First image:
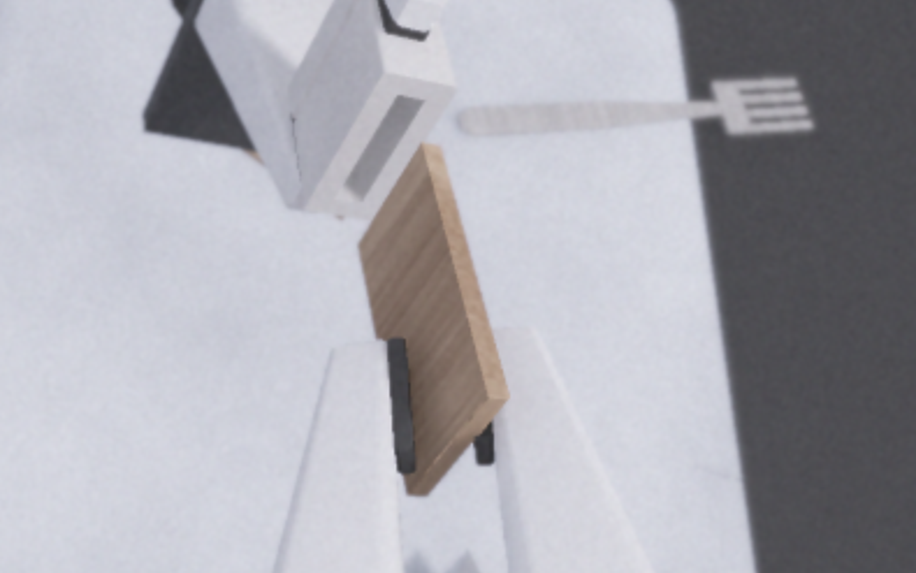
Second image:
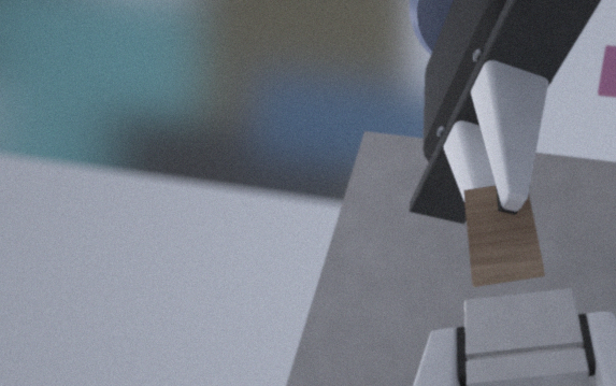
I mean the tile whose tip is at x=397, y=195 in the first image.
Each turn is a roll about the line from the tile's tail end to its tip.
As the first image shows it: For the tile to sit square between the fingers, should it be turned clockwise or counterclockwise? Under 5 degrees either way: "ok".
counterclockwise
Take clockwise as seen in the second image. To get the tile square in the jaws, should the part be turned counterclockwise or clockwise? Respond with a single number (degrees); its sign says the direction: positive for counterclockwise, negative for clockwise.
-30
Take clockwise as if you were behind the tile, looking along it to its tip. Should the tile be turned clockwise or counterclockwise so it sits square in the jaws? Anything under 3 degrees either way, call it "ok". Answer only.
counterclockwise
